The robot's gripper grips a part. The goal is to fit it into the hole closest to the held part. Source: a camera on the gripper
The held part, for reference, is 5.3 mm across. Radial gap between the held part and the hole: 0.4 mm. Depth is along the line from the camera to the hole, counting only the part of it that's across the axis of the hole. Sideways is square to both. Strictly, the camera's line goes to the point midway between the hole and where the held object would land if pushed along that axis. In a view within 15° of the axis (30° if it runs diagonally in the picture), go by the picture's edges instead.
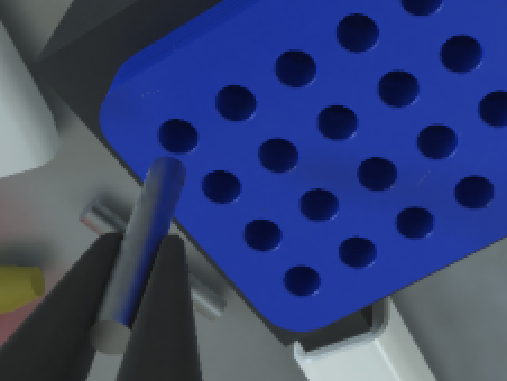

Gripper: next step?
It's lined up and straight, so push it straight in.
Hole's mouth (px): (177, 137)
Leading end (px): (168, 171)
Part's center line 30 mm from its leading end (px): (120, 311)
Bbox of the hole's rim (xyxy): [157, 119, 198, 154]
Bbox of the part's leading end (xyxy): [149, 156, 186, 187]
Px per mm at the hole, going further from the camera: 5.7
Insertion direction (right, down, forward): [0.01, -0.48, 0.88]
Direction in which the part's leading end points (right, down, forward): [0.01, -0.48, 0.88]
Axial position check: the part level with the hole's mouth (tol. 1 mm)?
No
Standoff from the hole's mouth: 8.8 mm
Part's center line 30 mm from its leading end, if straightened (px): (120, 311)
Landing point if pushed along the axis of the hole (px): (179, 139)
